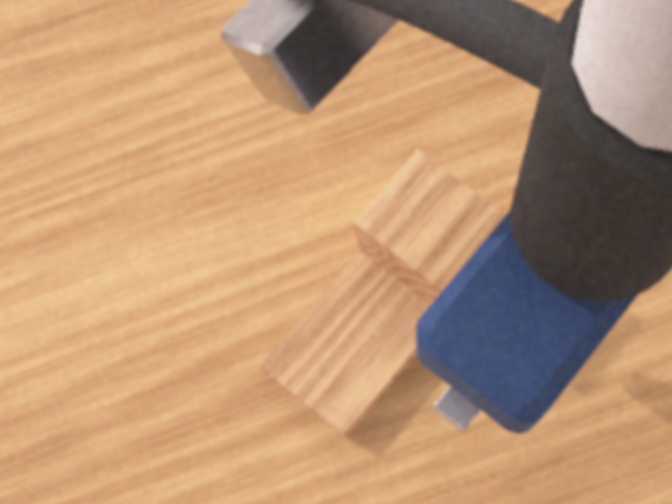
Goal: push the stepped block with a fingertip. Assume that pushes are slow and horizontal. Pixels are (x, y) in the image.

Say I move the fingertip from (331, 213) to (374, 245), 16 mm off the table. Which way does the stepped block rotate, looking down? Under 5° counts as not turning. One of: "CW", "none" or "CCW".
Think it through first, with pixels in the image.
In the image, it goes mostly right.
The center of mass is at (407, 270).
The push's line passes through the center of mass.
Pushing right, through the center of mass, slides it with almost no turn.
Answer: none
